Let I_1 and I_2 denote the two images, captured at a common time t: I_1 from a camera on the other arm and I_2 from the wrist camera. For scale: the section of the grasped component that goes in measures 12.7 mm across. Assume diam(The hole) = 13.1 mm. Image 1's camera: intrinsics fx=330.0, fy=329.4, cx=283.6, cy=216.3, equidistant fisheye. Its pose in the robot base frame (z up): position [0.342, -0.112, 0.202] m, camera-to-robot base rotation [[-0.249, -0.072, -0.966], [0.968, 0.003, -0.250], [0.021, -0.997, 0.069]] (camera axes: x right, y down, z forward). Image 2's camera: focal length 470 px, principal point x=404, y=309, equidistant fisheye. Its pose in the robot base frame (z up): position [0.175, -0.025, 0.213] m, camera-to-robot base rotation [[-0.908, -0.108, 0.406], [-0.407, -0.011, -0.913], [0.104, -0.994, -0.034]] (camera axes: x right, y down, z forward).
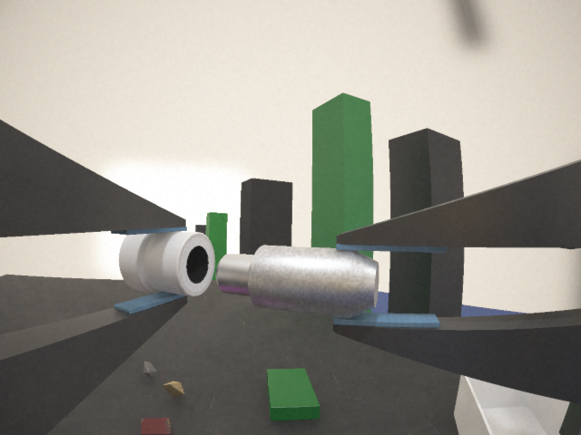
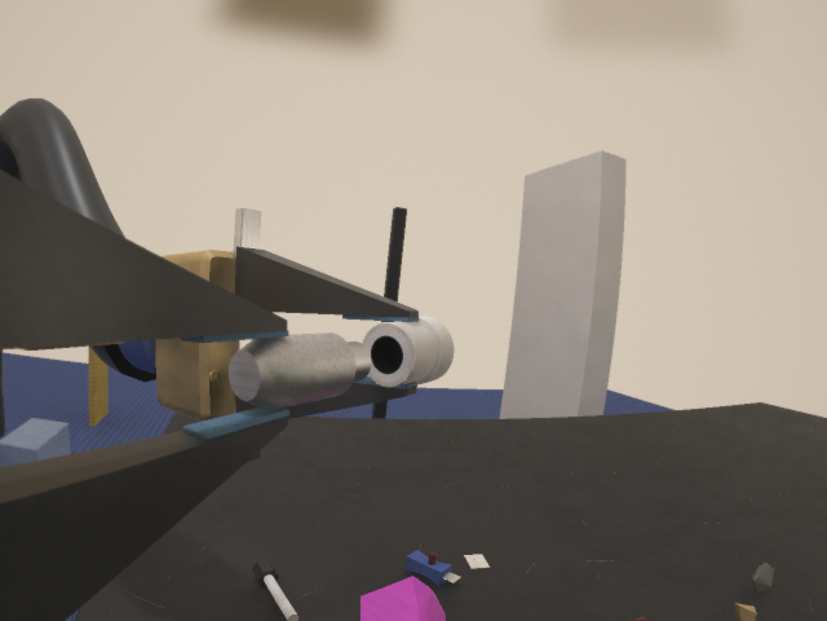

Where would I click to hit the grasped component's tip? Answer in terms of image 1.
x=223, y=272

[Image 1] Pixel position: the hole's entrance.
x=197, y=264

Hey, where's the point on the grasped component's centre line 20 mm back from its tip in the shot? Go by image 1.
x=282, y=278

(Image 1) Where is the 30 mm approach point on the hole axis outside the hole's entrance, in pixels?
x=279, y=273

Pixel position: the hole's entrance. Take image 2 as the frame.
x=386, y=355

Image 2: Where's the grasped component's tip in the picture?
x=358, y=360

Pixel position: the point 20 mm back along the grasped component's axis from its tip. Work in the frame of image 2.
x=316, y=366

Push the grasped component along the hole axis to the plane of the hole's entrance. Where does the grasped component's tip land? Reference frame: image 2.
x=379, y=357

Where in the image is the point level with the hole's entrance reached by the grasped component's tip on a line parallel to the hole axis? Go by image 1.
x=192, y=269

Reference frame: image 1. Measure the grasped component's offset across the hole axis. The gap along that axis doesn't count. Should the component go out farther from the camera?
Yes

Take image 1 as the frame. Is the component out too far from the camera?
No

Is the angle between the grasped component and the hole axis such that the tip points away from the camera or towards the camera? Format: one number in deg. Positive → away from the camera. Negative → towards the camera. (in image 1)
0.5

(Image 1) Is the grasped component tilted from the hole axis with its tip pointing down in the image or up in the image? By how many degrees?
0.4 deg down

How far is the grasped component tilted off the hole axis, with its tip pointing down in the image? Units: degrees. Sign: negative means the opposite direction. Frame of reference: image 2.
0.6
